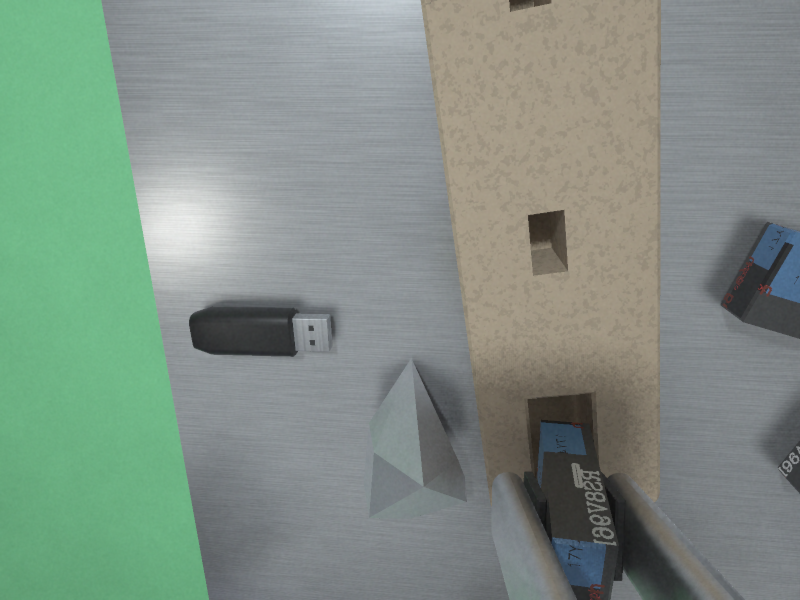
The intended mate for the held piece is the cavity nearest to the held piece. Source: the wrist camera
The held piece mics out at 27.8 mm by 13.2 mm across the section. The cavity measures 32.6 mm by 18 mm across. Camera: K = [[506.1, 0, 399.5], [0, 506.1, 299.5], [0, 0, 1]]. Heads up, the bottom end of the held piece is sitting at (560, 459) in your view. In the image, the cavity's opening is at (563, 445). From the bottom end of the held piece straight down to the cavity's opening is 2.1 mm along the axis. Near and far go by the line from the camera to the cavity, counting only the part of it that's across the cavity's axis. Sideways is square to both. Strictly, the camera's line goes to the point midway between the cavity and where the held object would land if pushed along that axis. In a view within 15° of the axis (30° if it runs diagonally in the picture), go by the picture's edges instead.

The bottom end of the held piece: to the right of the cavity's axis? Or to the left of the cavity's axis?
left
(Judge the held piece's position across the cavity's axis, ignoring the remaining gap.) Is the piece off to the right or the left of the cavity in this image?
The left
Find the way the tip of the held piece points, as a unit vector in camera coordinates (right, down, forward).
[0.20, -0.36, 0.91]
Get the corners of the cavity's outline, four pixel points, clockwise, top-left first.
(527, 400), (592, 394), (596, 487), (536, 491)
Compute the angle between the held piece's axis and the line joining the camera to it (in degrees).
38
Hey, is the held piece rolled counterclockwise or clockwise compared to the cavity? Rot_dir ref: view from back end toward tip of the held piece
clockwise
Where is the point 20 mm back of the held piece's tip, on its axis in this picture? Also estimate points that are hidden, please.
(567, 509)
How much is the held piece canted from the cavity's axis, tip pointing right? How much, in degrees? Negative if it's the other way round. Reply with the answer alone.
6
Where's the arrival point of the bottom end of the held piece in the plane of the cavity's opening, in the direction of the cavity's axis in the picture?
(559, 455)
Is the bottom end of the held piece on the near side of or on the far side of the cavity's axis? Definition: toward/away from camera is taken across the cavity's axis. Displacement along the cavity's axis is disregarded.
far side
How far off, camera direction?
3.2 mm too far from the camera.
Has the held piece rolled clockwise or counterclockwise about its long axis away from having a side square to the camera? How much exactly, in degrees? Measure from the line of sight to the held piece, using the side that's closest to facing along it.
11° clockwise
